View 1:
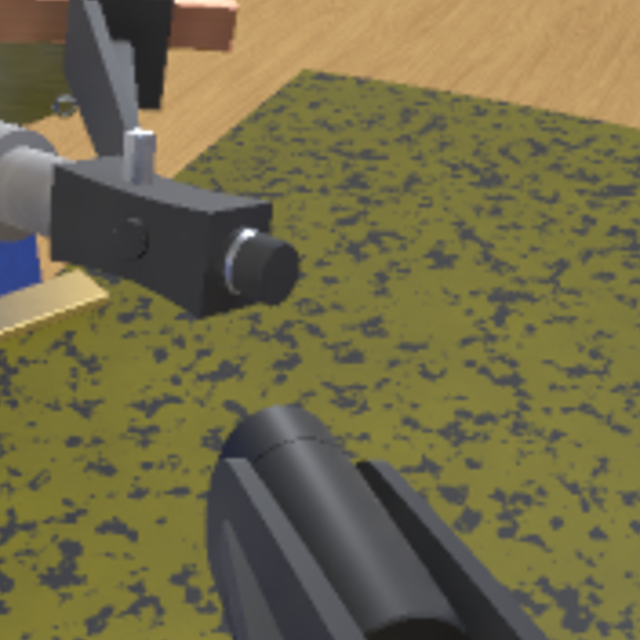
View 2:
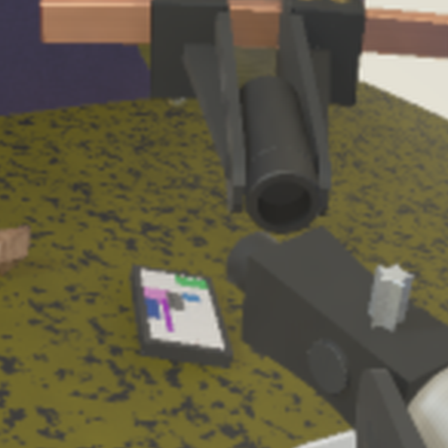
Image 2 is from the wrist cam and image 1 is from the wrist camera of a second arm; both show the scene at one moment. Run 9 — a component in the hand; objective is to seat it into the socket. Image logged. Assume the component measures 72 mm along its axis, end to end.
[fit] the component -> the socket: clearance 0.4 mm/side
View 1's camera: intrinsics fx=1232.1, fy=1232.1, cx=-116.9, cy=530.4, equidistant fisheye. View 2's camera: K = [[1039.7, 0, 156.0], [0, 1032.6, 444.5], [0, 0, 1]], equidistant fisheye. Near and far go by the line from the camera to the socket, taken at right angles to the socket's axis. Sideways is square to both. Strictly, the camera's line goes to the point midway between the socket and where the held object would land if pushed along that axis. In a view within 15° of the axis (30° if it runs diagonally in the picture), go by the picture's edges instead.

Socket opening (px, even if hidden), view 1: (275, 460)
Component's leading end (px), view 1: (280, 275)
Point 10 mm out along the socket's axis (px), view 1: (251, 420)
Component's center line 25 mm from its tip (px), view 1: (141, 226)
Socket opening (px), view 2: (284, 204)
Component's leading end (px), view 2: (248, 257)
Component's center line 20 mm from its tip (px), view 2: (343, 332)
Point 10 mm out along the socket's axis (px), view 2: (289, 236)
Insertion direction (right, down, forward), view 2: [0.01, -0.71, 0.71]
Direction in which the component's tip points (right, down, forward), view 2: [-0.56, -0.59, 0.58]
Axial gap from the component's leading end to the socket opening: 31.9 mm
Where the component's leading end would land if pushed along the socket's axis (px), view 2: (237, 149)
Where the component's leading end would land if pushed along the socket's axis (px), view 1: (366, 371)

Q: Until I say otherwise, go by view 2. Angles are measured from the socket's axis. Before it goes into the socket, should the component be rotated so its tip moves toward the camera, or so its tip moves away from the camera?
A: It should be rotated so its tip moves away from the camera.

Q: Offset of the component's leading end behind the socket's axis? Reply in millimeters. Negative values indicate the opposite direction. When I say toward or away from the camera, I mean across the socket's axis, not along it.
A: -12.0

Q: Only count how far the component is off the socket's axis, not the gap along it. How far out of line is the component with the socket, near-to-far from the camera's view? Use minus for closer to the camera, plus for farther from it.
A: -12.0 mm

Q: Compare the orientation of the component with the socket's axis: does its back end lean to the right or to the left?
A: Right

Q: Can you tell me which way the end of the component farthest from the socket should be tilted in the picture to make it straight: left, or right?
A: Left

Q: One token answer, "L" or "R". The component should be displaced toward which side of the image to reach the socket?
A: R
